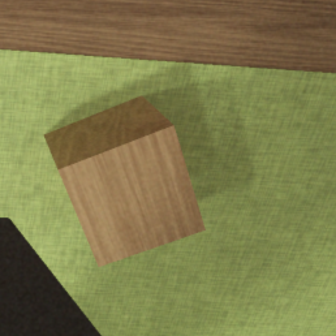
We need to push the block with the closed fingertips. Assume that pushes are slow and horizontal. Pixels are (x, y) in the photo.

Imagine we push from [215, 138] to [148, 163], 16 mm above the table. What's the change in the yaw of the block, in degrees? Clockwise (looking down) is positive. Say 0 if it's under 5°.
0
